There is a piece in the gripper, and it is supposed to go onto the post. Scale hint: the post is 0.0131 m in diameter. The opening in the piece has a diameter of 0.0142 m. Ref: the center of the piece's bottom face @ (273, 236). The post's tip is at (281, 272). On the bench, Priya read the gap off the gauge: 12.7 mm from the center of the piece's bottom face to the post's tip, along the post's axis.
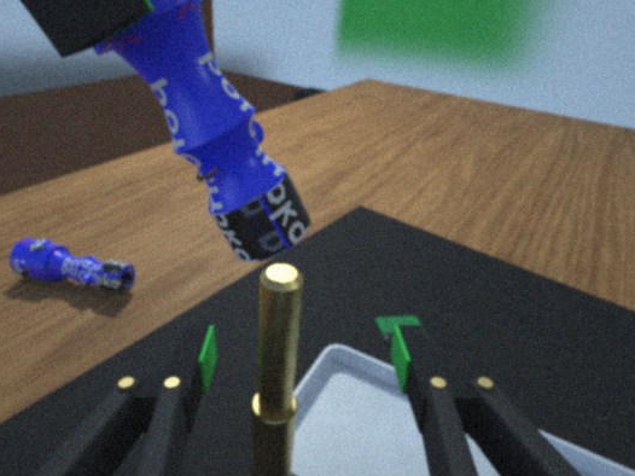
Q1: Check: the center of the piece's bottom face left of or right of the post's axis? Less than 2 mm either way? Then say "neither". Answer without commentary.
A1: Left

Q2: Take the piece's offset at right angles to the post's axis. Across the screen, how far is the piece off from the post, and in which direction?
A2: 2.9 mm to the left

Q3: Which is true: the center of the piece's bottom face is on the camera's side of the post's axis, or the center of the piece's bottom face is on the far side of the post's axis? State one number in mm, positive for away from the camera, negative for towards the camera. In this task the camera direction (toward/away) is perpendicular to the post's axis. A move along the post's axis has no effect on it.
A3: -0.4

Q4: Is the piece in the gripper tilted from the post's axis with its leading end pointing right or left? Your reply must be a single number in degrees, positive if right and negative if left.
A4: 28

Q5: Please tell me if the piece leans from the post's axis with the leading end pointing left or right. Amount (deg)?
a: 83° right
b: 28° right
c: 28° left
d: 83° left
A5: b

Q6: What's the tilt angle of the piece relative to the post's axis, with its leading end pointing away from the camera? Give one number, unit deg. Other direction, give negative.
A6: -3

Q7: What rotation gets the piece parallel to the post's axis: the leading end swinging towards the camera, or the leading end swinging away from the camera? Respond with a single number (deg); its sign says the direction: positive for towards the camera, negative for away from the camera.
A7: -3
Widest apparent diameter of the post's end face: 30 px
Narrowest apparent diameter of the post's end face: 18 px
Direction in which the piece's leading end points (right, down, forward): [0.42, 0.78, 0.47]
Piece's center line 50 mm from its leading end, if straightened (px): (281, 42)
